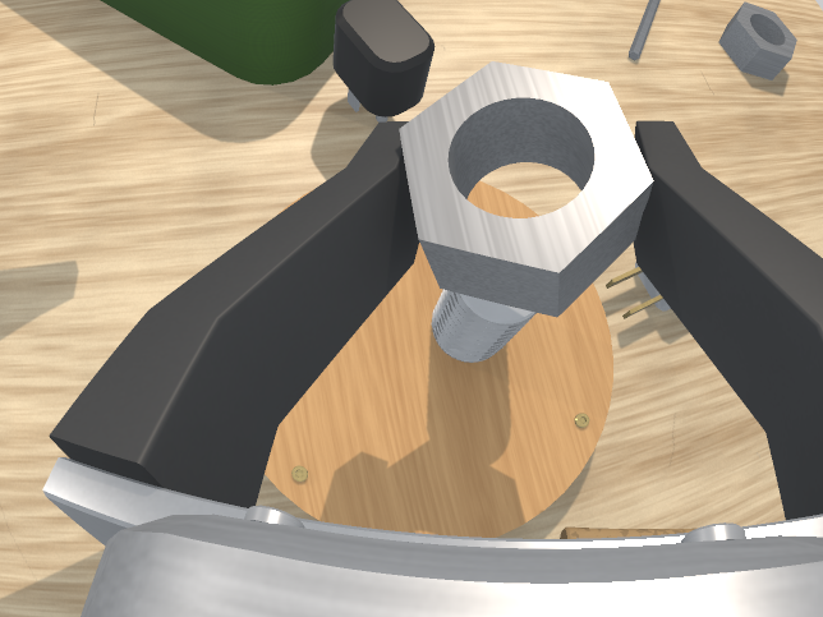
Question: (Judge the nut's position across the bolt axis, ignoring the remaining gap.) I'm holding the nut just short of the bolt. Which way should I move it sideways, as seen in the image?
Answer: Right.

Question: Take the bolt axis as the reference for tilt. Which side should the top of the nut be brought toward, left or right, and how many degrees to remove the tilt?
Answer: Right, 18.5°

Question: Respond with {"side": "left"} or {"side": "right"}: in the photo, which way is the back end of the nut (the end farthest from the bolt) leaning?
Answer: {"side": "left"}

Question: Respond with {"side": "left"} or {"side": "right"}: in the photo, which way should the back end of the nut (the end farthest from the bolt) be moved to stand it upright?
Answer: {"side": "right"}
